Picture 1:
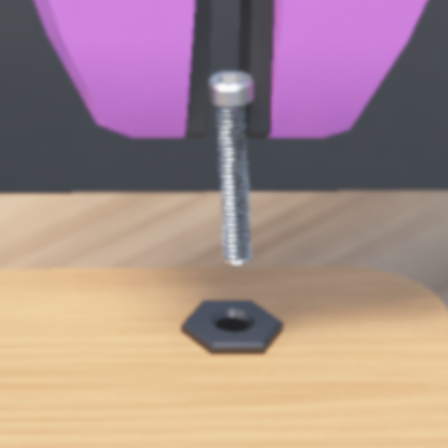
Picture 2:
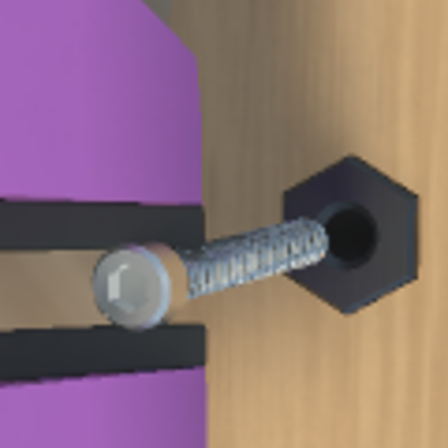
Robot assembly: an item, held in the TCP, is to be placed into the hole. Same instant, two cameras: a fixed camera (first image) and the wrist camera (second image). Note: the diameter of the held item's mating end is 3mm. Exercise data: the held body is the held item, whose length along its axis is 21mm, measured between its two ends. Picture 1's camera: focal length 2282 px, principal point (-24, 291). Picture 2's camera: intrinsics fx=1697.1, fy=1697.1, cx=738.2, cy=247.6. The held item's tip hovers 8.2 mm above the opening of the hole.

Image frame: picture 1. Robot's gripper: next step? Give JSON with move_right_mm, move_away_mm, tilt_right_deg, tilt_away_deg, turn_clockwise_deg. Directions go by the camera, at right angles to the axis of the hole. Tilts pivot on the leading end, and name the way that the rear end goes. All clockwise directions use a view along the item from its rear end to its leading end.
{"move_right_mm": 0.0, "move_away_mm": 0.7, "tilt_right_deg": 6, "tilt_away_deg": -3, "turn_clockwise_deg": 0}

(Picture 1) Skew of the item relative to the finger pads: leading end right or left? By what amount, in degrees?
right, 8°
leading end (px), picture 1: (237, 258)
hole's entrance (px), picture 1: (232, 320)
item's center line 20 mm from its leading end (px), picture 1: (230, 85)
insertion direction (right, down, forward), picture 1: [-0.01, 0.86, 0.51]
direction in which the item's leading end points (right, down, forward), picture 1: [0.09, 0.89, 0.45]
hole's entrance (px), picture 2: (345, 235)
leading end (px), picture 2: (307, 240)
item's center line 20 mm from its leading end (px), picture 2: (135, 286)
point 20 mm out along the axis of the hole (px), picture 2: (216, 245)
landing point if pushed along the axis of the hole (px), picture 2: (354, 237)
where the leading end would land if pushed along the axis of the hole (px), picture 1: (232, 323)
